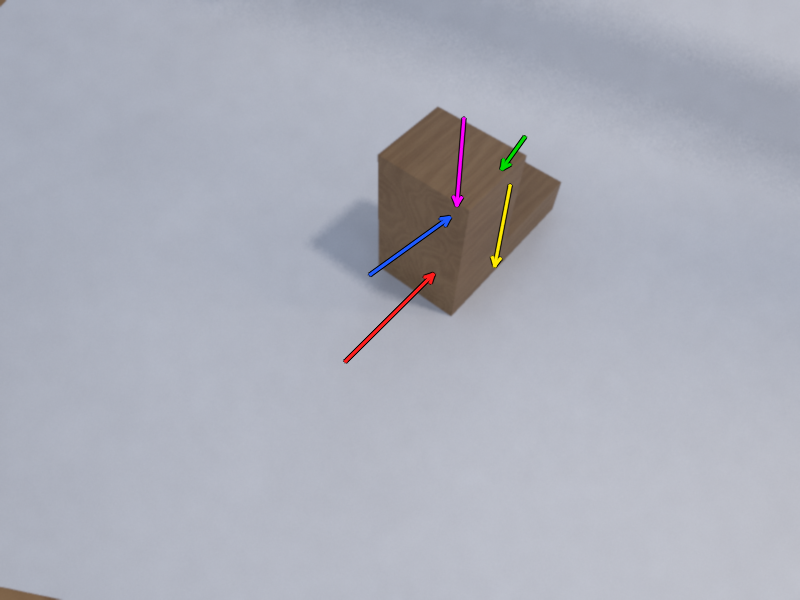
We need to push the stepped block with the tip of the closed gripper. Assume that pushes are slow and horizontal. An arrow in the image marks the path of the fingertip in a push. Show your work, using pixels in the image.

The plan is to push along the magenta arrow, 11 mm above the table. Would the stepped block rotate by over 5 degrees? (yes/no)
Center of mass: (458, 212)
Path: (463, 118) to (456, 205)
The line of the push goes through the center of mass.
The fingertip meets that side 57° from head-on, so it slides along it, and the force ends up left of the center of mass.
That turns it clockwise.
Answer: yes
